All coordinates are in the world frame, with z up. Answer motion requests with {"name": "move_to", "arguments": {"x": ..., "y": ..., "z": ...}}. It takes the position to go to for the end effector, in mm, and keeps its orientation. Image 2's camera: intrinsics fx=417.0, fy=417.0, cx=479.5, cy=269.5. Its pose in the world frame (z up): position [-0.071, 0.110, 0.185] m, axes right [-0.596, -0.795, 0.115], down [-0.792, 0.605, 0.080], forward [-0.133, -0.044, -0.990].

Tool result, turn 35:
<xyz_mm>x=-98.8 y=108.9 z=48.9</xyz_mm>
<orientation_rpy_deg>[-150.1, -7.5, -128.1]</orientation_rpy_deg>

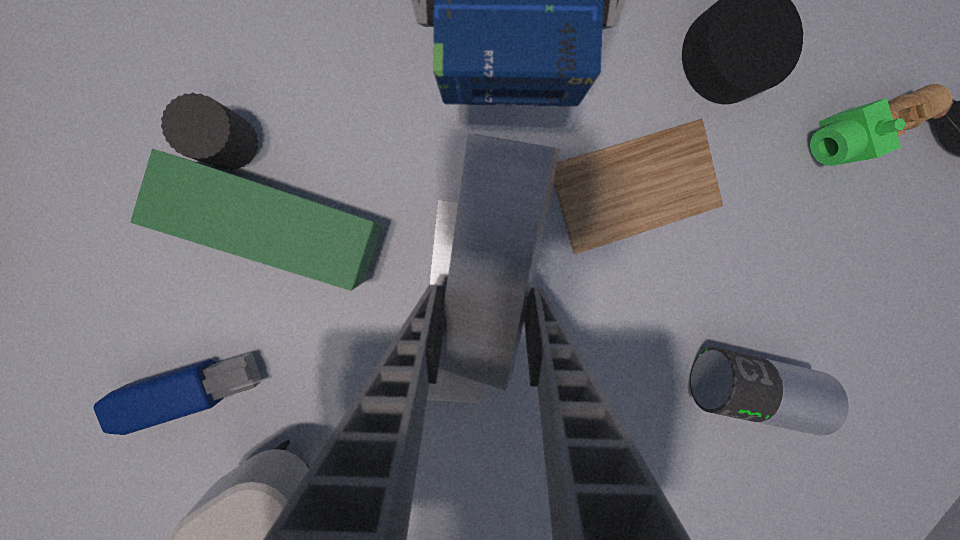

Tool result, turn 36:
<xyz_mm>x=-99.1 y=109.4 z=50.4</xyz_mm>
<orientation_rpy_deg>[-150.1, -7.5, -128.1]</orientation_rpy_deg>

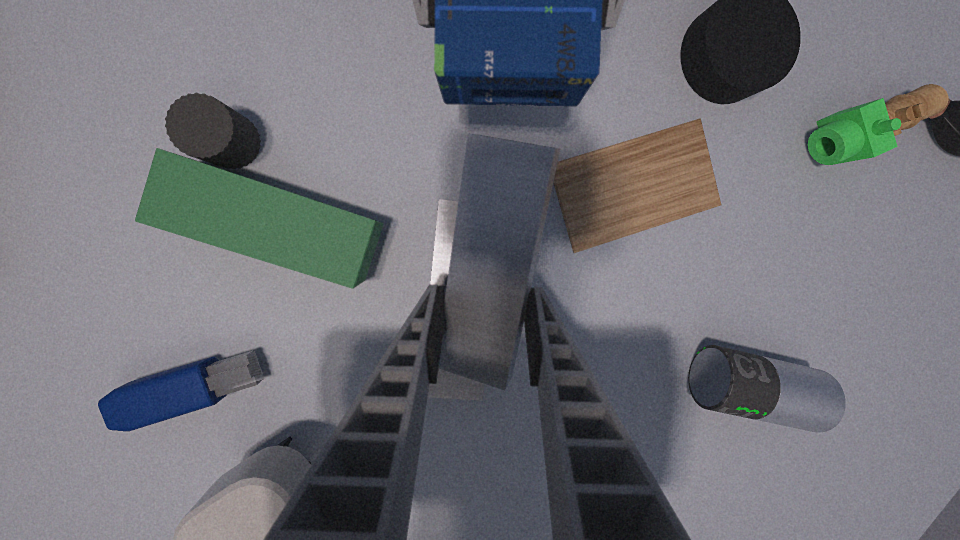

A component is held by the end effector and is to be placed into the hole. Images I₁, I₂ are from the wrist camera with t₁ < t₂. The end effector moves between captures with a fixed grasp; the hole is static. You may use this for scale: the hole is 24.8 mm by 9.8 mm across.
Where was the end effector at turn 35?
x=-98.8 y=108.9 z=48.9
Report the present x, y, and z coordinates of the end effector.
x=-99.1 y=109.4 z=50.4
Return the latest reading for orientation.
[-150.1, -7.5, -128.1]
